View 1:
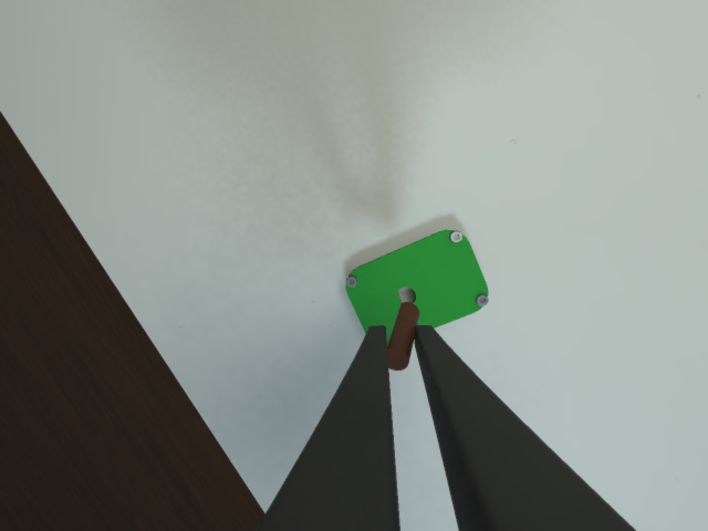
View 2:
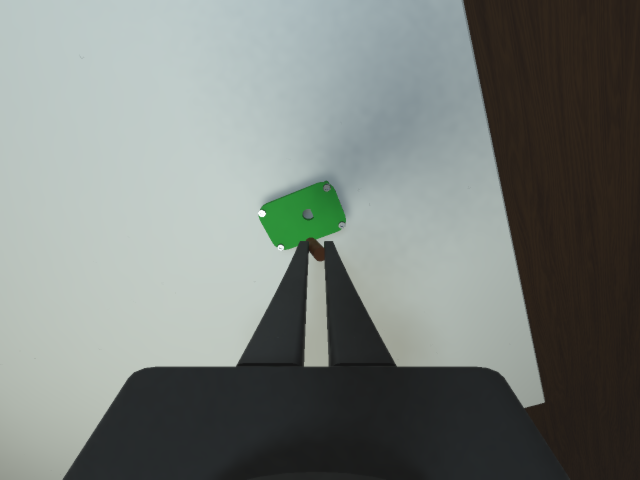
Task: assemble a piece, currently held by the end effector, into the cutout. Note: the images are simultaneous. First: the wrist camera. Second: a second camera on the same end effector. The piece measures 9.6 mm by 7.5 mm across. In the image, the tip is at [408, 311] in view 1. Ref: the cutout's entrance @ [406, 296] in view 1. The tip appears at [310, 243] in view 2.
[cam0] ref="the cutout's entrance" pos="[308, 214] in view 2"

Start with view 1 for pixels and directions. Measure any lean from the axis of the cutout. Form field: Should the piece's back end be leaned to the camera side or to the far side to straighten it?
The back end should be leaned 11.7° to the camera side.
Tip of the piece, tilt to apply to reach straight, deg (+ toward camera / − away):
-11.7°
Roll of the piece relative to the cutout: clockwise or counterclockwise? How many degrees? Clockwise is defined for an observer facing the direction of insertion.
clockwise, 22.3°
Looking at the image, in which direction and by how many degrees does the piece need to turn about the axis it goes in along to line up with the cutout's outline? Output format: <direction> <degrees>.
counterclockwise 22.3
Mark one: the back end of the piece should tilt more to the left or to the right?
right
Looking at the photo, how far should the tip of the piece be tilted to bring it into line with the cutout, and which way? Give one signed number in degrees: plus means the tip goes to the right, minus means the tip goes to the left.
-16.9°
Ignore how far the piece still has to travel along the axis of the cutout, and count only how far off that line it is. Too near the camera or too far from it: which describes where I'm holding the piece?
Too near the camera.
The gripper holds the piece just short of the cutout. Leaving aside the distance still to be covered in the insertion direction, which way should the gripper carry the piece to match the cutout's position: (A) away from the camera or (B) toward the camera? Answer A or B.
A
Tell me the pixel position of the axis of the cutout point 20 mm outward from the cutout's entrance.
[409, 308]
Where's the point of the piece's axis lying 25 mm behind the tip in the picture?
[397, 350]
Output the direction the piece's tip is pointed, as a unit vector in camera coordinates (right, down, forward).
[0.31, -0.42, 0.85]
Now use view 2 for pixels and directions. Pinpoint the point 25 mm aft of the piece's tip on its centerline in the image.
[319, 252]
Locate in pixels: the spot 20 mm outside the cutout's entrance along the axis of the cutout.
[308, 224]
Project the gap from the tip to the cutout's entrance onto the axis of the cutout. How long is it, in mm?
41.1 mm
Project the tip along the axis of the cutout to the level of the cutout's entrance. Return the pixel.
[311, 220]
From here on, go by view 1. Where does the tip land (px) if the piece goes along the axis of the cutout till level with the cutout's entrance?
[401, 287]
